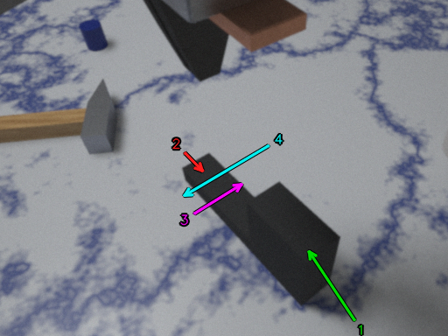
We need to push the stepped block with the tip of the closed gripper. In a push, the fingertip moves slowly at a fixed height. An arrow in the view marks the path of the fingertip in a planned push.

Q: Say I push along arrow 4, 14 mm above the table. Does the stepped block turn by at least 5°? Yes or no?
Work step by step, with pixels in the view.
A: The push goes from (268, 145) to (184, 195).
In the view, it goes mostly left.
The center of mass is at (269, 229). Projected to the push's height, it's at (269, 237).
The push's line passes above the center of mass.
Pushing left, above the center of mass, turns it counterclockwise.
Answer: Yes
